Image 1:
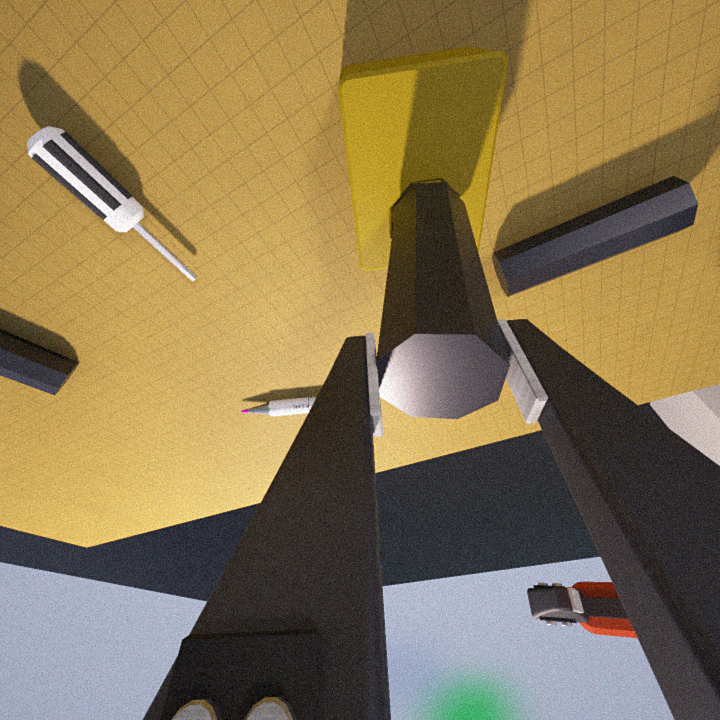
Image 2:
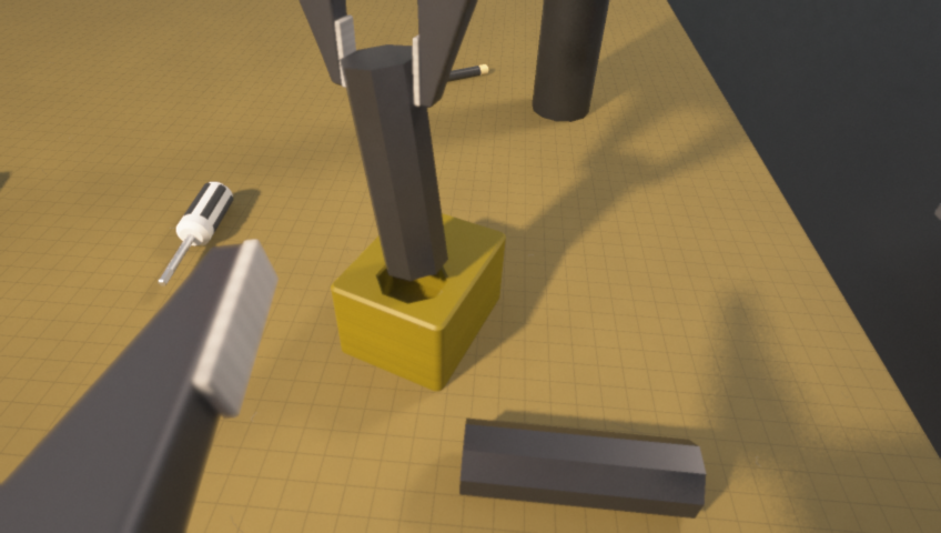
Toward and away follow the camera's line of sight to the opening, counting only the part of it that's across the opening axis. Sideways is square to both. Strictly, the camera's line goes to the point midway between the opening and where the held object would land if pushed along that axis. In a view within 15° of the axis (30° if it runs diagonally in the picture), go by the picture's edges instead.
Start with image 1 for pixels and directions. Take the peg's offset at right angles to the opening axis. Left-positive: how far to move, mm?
2 mm
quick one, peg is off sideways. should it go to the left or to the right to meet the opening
to the left
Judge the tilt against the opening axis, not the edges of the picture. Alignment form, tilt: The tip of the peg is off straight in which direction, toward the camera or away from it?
The tip is off straight by 4.5° away from the camera.
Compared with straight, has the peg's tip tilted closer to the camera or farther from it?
Farther from the camera.
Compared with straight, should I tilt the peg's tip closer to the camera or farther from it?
Closer to the camera.
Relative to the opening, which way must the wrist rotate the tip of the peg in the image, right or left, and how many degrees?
Left, 7.3 degrees
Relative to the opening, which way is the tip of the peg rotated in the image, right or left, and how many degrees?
Right, 7.3 degrees
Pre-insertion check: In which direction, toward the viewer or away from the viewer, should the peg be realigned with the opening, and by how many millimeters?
Away from the viewer, 3 mm
